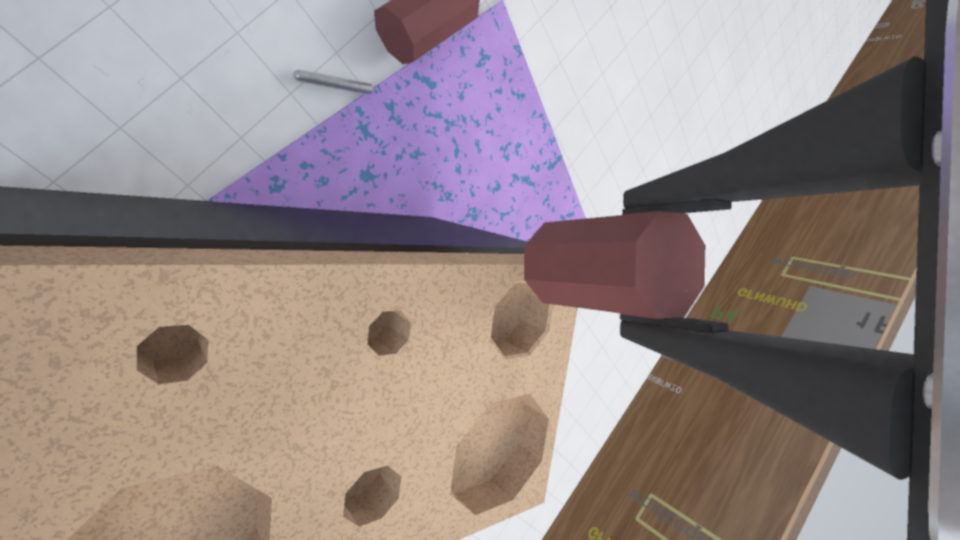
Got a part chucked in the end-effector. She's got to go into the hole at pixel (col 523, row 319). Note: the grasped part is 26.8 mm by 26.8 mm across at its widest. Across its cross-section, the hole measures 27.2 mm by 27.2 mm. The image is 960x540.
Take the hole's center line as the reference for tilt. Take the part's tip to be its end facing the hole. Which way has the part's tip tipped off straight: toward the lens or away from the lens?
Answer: Away from the lens, by 10.5°.

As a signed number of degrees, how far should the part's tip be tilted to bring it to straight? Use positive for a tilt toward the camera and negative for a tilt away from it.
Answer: +10.5°

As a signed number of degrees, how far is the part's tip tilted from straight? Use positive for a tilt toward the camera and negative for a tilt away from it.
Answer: -10.5°

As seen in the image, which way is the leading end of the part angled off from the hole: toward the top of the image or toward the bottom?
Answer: bottom

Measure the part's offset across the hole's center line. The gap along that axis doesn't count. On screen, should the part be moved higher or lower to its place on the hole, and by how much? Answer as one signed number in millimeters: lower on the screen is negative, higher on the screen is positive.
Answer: -22.6 mm
